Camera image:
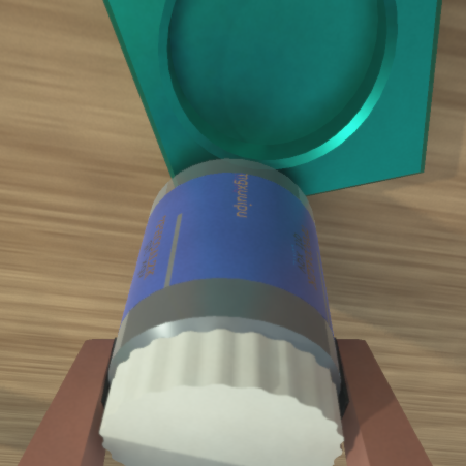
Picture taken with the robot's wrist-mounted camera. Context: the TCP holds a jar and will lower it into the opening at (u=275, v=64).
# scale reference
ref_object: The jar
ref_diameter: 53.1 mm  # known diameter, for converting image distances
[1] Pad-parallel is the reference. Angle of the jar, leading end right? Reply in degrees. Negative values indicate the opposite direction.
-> 2
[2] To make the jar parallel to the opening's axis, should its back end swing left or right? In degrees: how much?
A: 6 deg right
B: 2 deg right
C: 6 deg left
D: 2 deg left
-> B
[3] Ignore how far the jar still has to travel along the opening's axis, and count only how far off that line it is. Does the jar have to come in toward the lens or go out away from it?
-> in
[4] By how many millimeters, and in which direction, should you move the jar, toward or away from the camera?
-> 46.9 mm toward the camera
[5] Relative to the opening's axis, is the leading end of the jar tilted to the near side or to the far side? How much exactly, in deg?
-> 1 deg to the far side
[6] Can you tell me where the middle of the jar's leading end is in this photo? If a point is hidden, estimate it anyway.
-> (231, 231)
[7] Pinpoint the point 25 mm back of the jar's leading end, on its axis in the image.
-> (229, 285)
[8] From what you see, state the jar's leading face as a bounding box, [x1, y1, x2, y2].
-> [156, 162, 307, 285]
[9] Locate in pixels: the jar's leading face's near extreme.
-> (223, 162)
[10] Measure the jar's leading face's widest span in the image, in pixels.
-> 152
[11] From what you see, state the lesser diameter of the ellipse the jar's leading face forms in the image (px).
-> 122
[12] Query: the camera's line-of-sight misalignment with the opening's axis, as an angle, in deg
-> 20
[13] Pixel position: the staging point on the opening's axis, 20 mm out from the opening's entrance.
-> (282, 98)
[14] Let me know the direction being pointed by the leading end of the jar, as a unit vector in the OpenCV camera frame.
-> [0.04, -0.74, 0.67]
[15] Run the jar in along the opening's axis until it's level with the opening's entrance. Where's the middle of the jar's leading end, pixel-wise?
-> (231, 221)
